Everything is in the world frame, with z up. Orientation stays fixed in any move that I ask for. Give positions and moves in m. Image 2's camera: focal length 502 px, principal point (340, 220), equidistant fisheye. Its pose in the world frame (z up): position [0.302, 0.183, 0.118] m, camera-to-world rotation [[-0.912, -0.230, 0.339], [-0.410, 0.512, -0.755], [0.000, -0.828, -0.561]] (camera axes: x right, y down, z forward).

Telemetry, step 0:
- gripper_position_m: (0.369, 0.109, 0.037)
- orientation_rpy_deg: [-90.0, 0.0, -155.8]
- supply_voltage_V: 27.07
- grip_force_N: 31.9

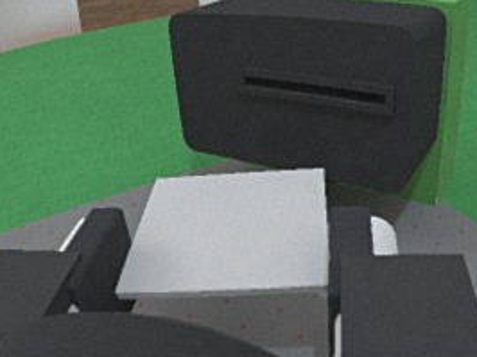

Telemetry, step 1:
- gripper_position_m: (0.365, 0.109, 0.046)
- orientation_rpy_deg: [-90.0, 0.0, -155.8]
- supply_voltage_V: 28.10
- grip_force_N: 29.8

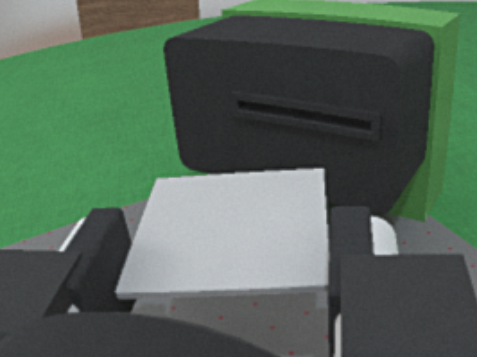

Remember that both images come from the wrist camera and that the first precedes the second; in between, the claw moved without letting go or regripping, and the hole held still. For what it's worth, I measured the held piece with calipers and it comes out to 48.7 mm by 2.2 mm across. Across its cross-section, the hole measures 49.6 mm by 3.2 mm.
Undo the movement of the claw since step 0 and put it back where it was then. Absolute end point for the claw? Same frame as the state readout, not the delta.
(0.369, 0.109, 0.037)
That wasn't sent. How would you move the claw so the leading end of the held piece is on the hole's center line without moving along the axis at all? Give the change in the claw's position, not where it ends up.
(-0.003, 0.000, 0.007)
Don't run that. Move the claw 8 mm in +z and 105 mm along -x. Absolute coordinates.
(0.260, 0.109, 0.054)
